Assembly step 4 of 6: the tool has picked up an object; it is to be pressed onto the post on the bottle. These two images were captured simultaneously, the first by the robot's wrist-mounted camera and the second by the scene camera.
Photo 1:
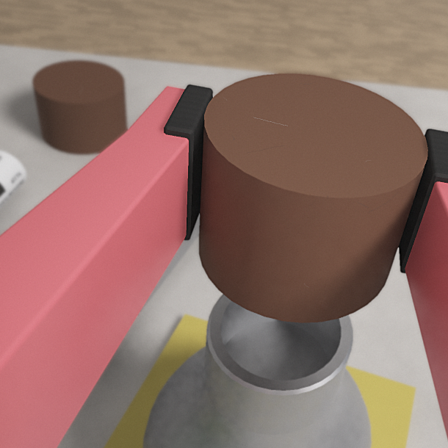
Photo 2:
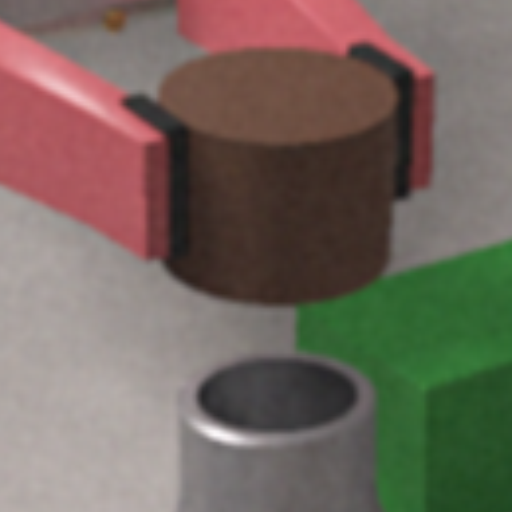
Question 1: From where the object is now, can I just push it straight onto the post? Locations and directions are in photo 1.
No. Tilt the object's upper end 2.3° toward the camera, pivoting on its lower end. Then push it straight on.
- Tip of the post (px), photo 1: (282, 326)
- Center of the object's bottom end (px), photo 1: (297, 247)
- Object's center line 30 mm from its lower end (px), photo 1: (318, 132)
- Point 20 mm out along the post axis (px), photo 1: (292, 273)
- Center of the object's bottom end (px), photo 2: (275, 253)
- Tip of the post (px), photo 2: (277, 394)
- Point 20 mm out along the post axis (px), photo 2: (275, 296)
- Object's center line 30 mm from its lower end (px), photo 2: (277, 100)
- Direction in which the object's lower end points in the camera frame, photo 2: [-0.03, 0.90, 0.43]
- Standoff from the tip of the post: 28.6 mm
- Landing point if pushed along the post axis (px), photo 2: (277, 394)
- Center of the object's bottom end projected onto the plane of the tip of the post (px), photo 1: (282, 326)
